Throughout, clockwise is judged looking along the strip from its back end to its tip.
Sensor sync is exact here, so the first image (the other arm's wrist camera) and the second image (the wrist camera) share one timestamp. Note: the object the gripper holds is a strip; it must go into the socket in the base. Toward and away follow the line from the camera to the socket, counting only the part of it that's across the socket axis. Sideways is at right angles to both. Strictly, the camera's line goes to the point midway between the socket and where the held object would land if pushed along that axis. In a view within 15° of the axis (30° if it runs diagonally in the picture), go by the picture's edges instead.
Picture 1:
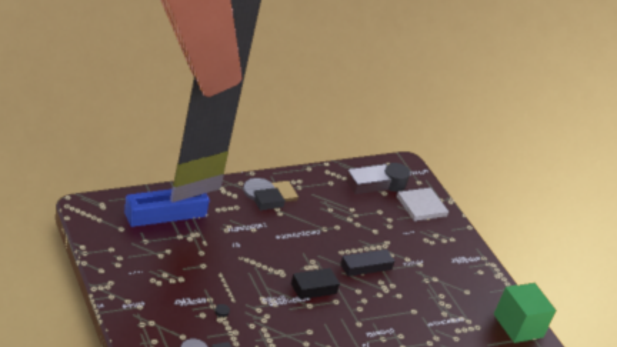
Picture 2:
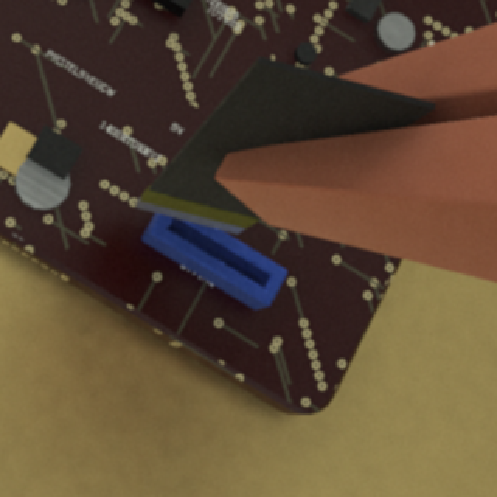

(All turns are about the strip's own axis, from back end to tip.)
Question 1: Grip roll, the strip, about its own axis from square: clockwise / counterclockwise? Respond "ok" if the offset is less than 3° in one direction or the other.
Counterclockwise
